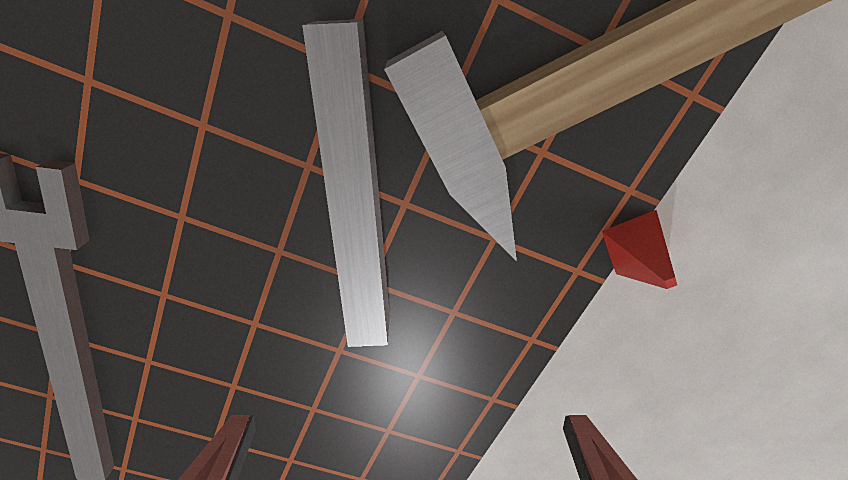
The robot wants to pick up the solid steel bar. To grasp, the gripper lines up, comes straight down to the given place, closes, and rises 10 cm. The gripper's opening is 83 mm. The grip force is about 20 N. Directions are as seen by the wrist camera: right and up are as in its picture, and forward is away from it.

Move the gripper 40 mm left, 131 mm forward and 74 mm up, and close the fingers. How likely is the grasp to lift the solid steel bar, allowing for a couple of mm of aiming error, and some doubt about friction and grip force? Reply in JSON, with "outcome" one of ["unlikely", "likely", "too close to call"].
{"outcome": "likely"}

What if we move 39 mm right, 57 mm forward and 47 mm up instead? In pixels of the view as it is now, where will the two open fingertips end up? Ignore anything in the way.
[407, 242] and [622, 244]

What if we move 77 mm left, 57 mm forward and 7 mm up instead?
[105, 349] and [323, 350]

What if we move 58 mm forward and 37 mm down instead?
[306, 462] and [521, 462]
